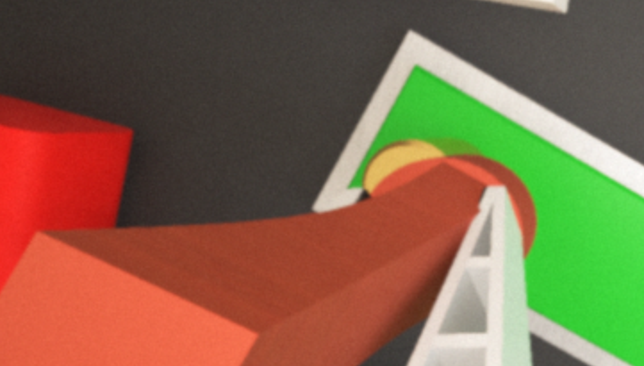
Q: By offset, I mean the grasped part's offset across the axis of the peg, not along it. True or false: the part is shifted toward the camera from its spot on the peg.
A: True
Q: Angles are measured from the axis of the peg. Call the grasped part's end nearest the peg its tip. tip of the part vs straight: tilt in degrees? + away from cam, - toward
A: +7°
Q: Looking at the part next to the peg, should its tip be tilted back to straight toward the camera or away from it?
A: Its tip should be tilted back toward the camera.
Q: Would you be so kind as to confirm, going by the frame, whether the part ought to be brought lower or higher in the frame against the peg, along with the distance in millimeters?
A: Higher, 10 mm
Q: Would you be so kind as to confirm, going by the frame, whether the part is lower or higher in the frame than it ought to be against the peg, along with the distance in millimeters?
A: Lower, 10 mm
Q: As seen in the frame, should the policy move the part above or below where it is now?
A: Above
